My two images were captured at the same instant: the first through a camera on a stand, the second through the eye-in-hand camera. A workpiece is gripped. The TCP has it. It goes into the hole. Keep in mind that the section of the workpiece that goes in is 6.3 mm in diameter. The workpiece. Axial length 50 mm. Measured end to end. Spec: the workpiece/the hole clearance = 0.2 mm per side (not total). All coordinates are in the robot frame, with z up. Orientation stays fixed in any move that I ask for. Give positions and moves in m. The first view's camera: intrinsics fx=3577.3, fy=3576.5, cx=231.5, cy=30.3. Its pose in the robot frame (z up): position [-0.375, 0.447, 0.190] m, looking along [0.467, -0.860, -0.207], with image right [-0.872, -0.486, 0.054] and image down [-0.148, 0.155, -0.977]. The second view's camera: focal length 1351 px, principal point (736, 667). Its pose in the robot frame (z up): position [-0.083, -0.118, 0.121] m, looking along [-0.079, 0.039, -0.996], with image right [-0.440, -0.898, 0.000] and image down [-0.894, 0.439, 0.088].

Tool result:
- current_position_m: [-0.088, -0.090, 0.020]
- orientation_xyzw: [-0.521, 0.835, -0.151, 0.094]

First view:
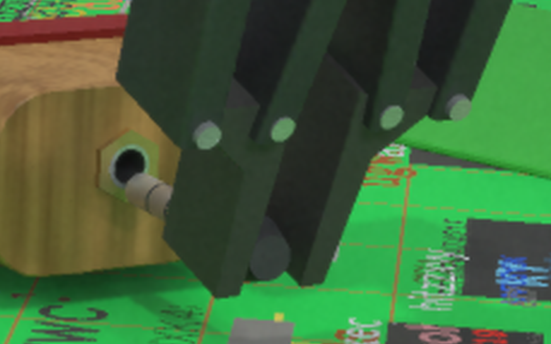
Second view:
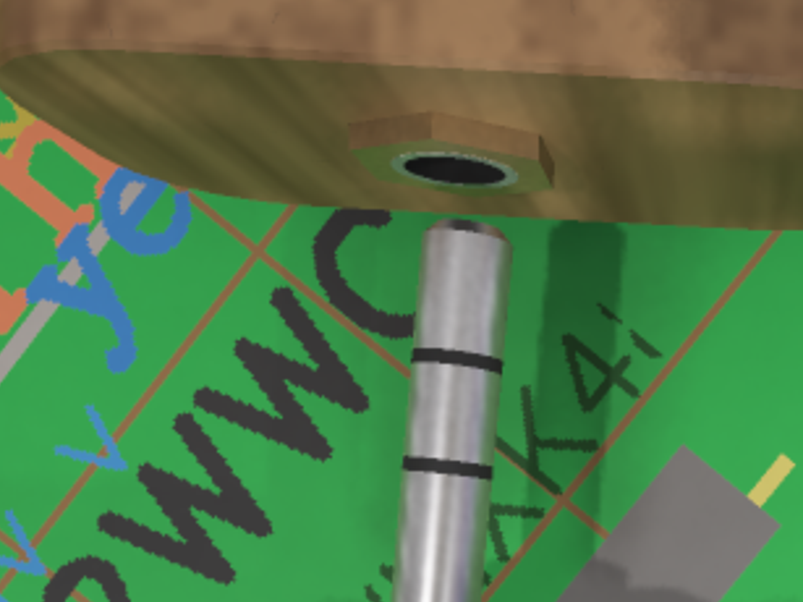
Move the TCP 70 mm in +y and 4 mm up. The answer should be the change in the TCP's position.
[0.000, 0.070, 0.004]
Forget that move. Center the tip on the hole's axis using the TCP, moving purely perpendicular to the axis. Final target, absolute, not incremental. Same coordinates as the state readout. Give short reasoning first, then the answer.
Now at [-0.088, -0.090, 0.020]
Move by [0.000, 0.000, 0.003]
x: -0.088 + 0.000 = -0.088
y: -0.090 + 0.000 = -0.090
z: 0.020 + 0.003 = 0.023
Final answer: [-0.088, -0.090, 0.023]
